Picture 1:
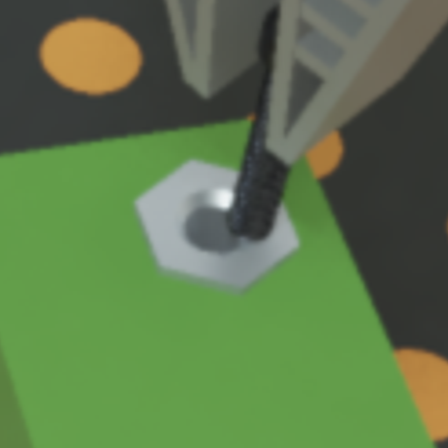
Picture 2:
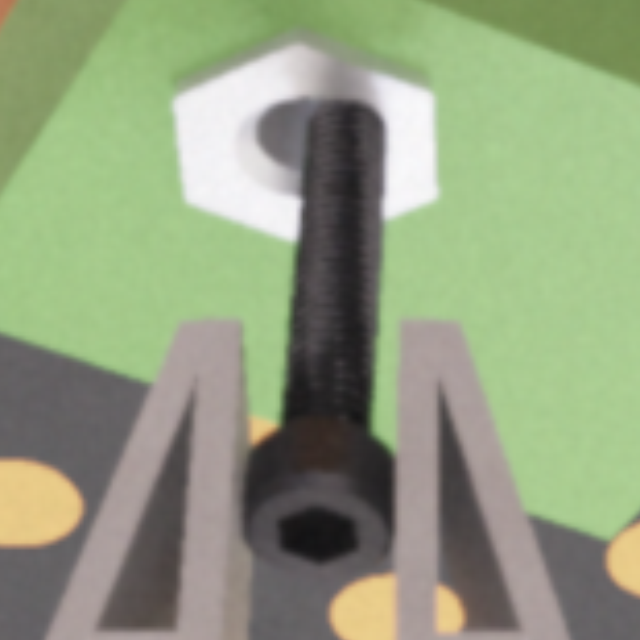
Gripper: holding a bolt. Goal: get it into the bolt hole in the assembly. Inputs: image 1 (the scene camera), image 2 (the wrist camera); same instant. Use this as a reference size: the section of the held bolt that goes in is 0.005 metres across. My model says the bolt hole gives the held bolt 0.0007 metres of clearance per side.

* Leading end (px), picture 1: (249, 225)
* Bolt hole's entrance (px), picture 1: (217, 222)
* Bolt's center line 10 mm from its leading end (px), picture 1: (268, 157)
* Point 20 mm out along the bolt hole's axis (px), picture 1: (248, 90)
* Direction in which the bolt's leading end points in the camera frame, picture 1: [-0.06, 0.69, 0.72]
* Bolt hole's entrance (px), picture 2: (306, 148)
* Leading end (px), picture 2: (348, 128)
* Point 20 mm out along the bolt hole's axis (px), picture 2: (289, 440)
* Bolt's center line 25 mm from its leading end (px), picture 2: (321, 483)
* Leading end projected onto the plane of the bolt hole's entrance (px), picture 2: (348, 124)
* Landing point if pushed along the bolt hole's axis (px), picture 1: (248, 227)
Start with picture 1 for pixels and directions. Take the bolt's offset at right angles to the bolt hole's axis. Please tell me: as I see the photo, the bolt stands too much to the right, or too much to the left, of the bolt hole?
Too much to the right
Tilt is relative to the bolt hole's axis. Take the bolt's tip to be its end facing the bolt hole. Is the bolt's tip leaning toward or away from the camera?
It's leaning toward the camera.
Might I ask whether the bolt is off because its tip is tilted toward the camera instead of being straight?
Yes
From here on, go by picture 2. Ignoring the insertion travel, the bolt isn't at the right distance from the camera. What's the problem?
It's too close to the camera.
